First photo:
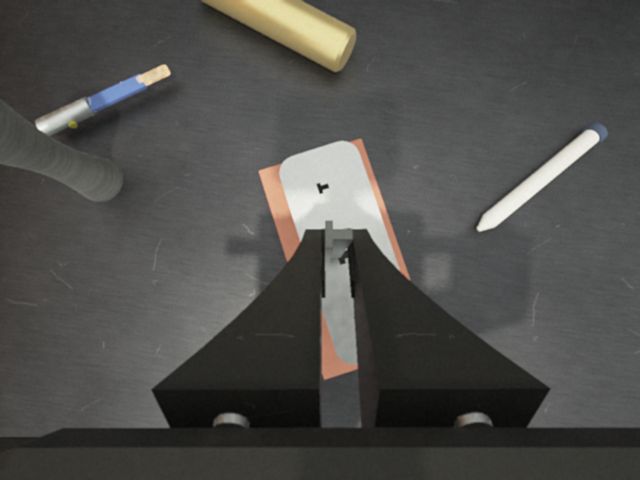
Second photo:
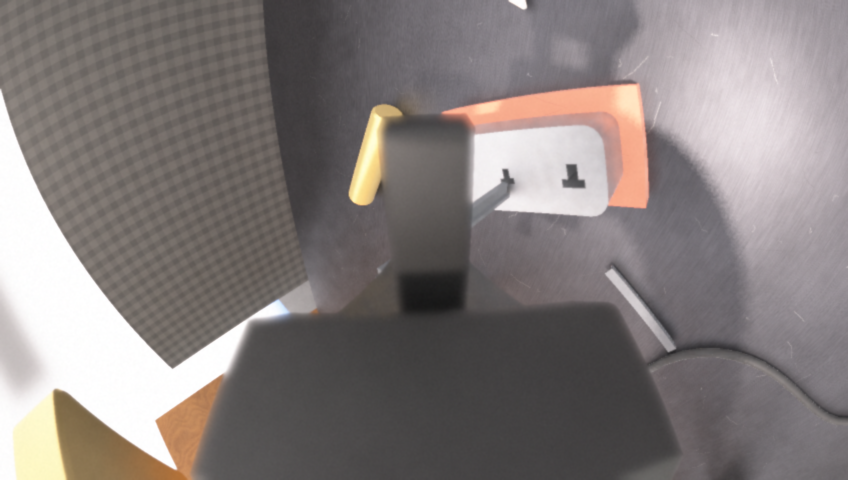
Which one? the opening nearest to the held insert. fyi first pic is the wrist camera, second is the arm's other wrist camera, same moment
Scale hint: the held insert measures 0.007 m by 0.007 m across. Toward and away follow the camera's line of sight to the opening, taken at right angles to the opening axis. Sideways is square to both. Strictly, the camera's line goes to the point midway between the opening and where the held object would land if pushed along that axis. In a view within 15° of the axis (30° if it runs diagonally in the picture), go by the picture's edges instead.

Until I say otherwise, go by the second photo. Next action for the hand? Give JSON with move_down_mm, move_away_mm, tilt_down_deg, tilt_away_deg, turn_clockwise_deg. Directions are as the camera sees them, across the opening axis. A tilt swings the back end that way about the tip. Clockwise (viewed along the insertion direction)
{"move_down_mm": -4.4, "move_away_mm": -4.3, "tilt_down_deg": 0, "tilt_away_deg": 0, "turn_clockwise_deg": -18}
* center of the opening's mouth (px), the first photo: (345, 254)
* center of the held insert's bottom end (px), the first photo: (332, 254)
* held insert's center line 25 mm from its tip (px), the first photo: (333, 250)
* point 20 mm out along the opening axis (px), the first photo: (348, 251)
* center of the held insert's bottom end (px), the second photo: (504, 188)
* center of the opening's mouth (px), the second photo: (506, 176)
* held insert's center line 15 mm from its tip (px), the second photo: (488, 200)
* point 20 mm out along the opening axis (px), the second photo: (485, 190)
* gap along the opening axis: 1.4 mm
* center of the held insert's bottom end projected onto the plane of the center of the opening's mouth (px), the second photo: (505, 187)
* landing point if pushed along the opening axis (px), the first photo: (332, 255)
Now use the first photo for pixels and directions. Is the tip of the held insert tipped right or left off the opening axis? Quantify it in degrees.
0°
